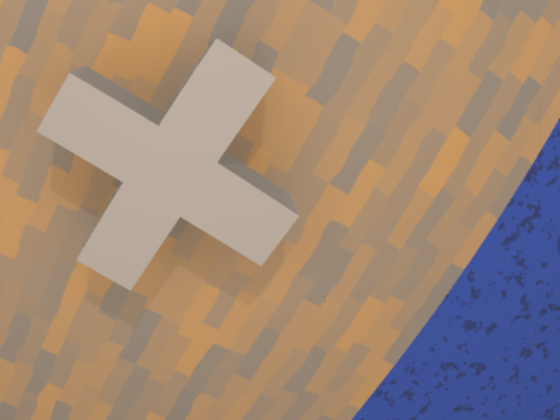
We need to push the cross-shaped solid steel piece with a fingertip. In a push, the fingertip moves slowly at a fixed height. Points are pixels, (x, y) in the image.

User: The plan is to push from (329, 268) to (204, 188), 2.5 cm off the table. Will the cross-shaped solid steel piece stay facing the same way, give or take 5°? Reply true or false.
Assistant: true
